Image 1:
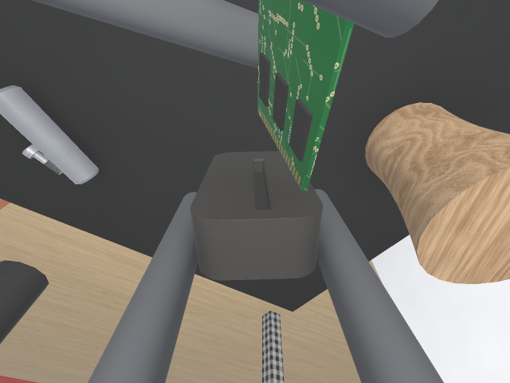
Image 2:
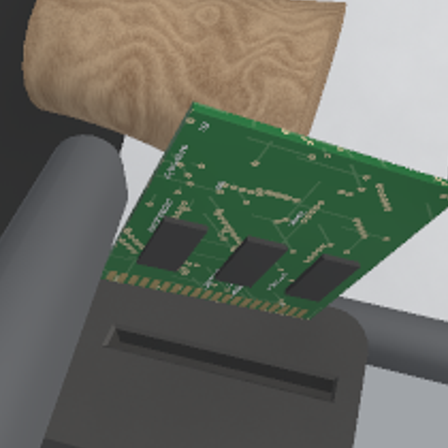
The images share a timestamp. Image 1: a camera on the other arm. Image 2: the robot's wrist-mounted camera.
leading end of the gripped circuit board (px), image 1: (278, 146)
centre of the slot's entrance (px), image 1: (260, 178)
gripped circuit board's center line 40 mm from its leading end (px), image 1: (292, 8)
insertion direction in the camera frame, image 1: [0.02, 0.90, 0.43]
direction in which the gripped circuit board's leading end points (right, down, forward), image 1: [0.00, 0.61, 0.79]
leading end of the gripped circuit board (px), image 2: (210, 296)
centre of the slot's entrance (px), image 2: (217, 360)
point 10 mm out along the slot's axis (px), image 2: (213, 333)
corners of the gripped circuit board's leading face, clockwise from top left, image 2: (100, 270), (307, 312), (308, 320), (98, 278)
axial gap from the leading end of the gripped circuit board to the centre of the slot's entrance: 11.0 mm
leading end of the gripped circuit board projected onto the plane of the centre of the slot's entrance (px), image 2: (214, 327)
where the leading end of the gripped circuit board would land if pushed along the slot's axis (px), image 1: (277, 174)
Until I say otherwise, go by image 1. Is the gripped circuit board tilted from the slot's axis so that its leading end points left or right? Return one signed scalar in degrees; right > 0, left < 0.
-2
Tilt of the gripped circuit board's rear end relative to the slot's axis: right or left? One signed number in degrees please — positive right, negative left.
2
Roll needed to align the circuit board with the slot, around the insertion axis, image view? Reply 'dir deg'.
cw 17
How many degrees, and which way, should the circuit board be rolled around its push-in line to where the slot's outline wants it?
17° clockwise.
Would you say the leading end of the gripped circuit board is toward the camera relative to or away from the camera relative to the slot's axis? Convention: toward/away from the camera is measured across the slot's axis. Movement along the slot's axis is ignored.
away
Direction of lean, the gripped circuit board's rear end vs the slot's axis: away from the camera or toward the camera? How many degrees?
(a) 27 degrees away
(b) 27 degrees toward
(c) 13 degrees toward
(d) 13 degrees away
b
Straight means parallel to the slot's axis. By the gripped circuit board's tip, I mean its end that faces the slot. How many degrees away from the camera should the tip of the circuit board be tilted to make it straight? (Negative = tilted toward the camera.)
-27°
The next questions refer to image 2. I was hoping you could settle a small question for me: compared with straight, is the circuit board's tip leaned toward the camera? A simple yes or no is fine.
No
